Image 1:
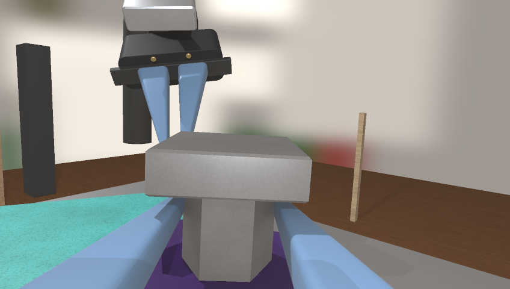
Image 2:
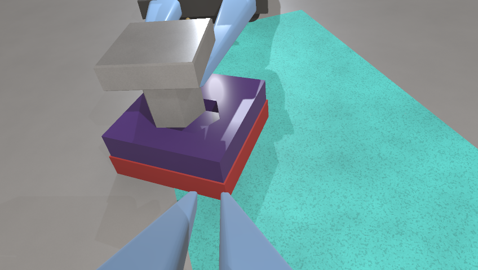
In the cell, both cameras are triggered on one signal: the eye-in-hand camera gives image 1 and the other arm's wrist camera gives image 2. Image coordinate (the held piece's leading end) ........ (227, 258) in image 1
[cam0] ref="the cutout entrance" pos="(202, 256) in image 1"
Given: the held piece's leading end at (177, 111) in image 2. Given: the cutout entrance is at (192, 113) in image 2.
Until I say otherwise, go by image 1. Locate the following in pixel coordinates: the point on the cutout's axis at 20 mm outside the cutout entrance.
(203, 214)
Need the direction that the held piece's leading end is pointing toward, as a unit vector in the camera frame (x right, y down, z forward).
[-0.06, 0.99, 0.13]
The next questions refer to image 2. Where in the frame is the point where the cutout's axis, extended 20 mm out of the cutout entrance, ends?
(186, 90)
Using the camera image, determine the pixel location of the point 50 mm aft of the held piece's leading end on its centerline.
(158, 45)
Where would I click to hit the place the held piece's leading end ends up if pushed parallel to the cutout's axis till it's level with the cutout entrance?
(177, 111)
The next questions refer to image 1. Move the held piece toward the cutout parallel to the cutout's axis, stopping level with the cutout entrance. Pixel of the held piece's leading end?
(227, 259)
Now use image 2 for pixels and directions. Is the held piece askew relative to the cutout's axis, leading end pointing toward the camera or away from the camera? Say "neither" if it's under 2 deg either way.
neither
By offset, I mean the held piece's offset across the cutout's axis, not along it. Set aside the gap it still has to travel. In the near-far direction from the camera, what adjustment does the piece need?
Move it nearer the camera.
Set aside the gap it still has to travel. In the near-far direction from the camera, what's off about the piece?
It's too far from the camera.
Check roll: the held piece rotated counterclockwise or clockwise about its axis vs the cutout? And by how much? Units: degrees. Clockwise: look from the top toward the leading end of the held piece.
Counterclockwise, 14 deg
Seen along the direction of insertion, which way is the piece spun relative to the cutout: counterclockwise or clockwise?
It's spun counterclockwise.
